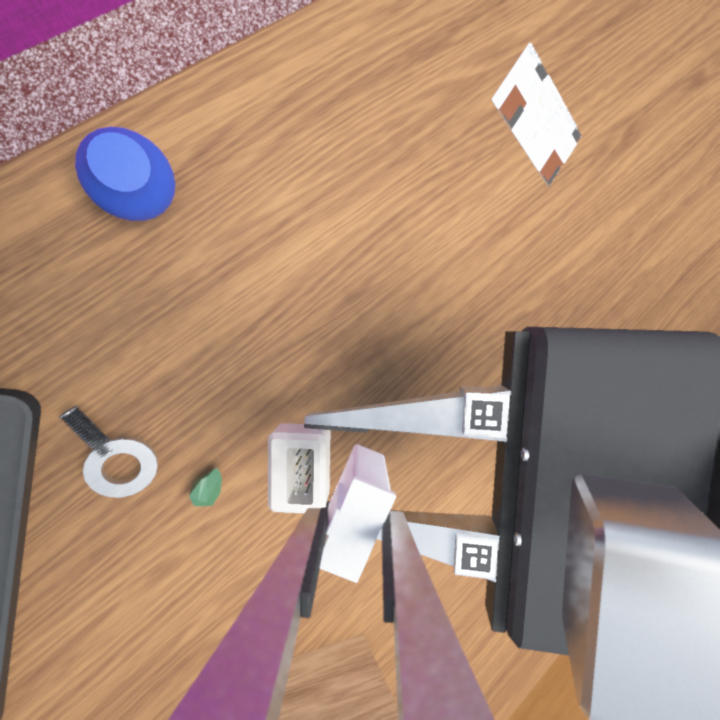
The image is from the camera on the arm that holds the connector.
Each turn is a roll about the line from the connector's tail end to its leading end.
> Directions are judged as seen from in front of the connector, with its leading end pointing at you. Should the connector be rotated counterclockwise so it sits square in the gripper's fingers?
no
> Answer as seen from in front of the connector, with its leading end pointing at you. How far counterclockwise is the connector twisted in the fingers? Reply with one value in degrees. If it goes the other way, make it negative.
21.1
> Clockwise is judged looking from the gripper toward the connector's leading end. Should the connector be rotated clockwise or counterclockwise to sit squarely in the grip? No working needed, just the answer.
counterclockwise
